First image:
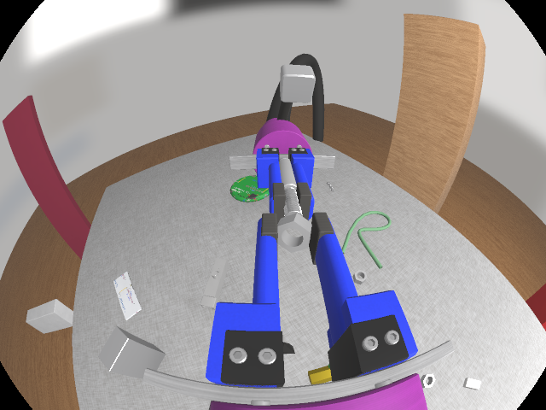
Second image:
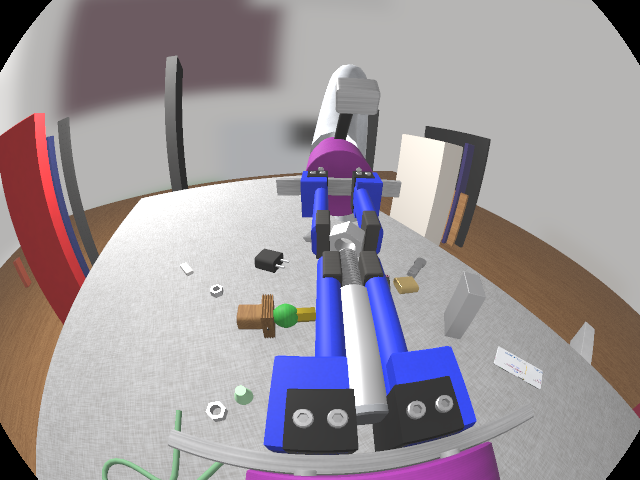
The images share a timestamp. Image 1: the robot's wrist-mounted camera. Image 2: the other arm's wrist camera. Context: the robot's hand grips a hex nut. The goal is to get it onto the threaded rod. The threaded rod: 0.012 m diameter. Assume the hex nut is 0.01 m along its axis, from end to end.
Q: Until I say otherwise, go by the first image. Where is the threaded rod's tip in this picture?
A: (294, 218)
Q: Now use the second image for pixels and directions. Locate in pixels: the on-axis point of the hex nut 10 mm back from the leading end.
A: (348, 235)
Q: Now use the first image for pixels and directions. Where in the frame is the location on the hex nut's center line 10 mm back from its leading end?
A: (292, 237)
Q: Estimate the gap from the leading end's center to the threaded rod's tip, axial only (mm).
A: 9.8 mm
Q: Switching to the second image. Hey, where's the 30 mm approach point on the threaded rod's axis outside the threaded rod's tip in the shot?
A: (342, 229)
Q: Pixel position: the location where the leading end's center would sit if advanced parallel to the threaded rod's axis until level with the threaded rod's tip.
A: (346, 256)
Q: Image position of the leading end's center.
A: (344, 246)
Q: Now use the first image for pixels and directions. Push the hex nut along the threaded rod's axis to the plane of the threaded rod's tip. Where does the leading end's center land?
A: (293, 218)
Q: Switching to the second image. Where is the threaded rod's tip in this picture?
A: (346, 256)
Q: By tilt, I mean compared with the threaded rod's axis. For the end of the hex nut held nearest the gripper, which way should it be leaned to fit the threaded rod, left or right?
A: left
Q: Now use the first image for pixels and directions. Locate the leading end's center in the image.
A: (295, 228)
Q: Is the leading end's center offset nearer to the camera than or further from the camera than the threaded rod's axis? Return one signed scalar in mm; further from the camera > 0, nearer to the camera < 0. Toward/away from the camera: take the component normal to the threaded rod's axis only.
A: 0.0
